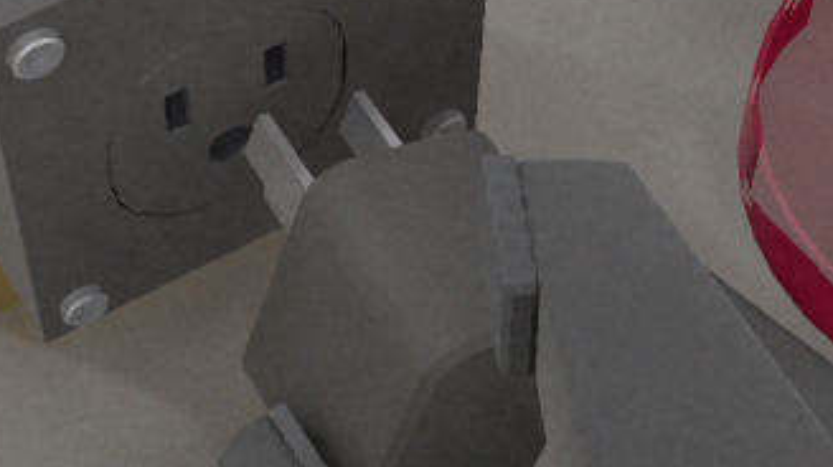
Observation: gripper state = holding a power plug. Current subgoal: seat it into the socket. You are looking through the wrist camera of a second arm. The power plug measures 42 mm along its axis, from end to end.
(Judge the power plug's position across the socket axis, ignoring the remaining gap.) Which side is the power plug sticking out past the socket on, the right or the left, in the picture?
right
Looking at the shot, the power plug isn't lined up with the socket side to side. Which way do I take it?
Left
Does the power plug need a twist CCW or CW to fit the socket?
It needs an 18° twist CCW.
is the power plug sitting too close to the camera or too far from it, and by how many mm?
too far from the camera, 3 mm
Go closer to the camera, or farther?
Closer.
